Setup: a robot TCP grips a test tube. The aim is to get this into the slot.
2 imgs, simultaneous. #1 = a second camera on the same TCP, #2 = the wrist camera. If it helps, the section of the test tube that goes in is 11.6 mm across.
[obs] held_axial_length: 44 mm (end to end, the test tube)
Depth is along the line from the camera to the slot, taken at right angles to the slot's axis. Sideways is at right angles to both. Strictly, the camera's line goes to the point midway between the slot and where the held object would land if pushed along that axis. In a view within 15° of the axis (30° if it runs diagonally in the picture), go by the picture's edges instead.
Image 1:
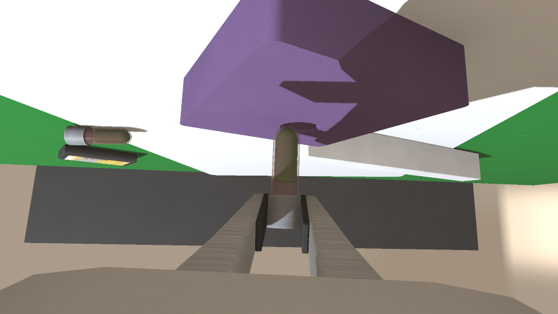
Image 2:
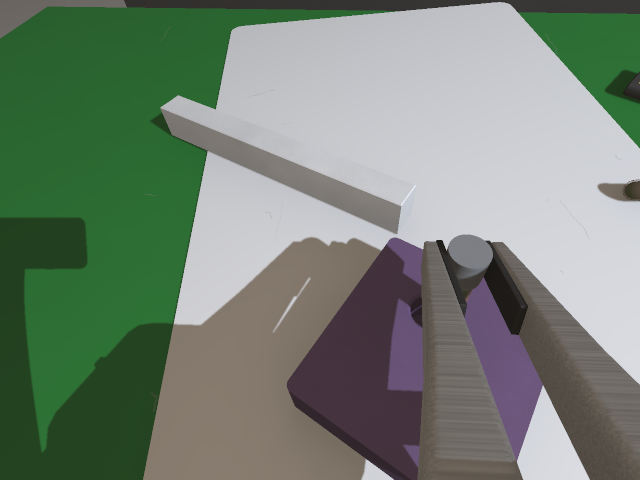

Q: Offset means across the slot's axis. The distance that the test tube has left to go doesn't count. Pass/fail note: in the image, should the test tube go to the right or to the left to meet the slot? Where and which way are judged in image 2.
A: To the left
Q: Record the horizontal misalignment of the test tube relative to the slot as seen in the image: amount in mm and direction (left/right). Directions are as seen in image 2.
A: 5.7 mm right
